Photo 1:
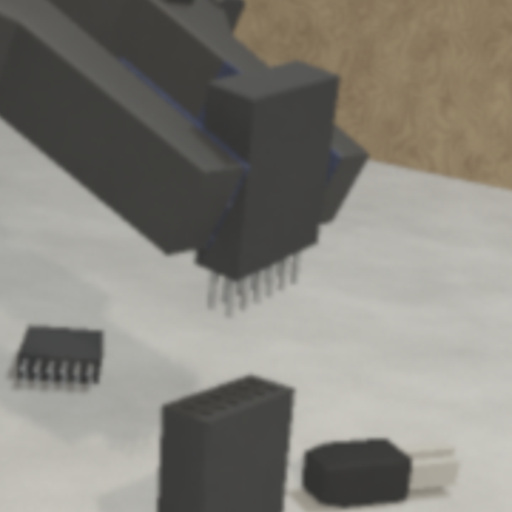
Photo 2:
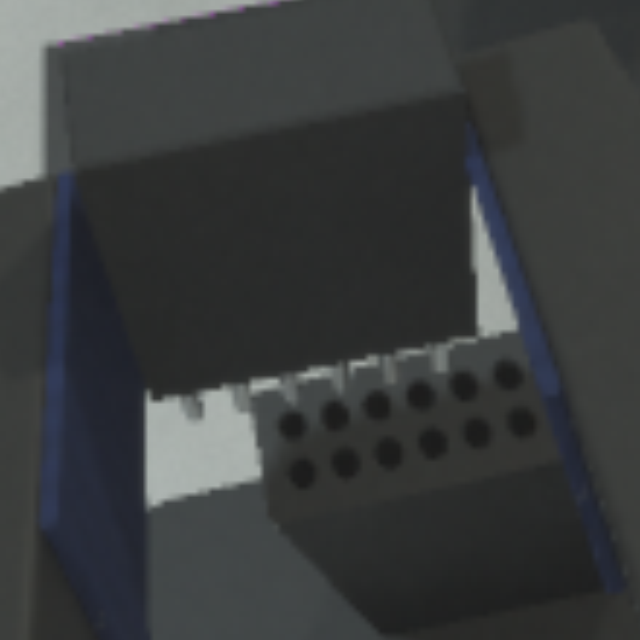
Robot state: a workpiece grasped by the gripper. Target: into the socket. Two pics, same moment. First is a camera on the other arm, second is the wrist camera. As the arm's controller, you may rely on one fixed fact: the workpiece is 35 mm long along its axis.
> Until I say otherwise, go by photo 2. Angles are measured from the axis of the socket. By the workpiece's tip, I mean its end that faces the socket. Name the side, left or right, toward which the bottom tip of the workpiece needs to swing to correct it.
right
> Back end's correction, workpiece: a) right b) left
b
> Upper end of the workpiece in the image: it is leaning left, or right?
right
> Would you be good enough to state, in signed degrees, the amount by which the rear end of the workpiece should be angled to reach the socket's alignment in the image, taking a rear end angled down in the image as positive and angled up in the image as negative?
+9°
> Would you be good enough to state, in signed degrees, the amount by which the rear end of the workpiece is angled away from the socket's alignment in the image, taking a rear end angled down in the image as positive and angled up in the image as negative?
-9°
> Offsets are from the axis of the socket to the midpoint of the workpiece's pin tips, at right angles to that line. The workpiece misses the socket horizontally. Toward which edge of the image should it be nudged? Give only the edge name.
right
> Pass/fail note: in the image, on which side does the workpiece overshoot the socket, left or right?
Left
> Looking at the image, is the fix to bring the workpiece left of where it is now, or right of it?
The fix is to bring it right.
